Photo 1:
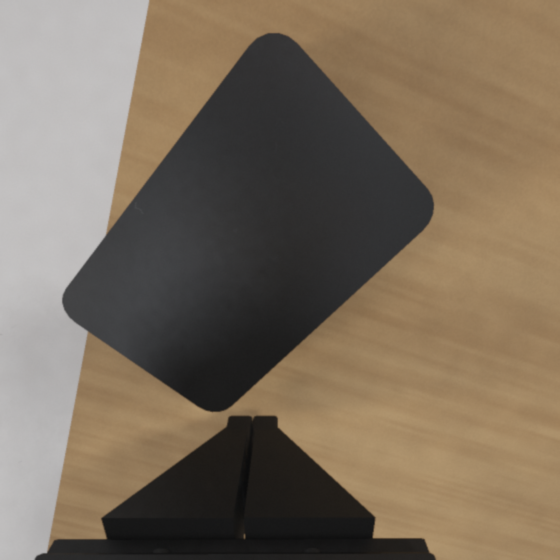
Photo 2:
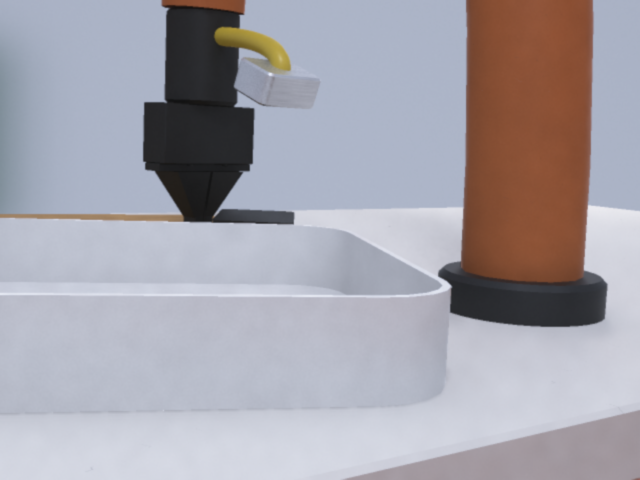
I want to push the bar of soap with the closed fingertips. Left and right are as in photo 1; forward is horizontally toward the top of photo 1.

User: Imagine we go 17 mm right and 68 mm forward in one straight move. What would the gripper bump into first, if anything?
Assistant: The bar of soap
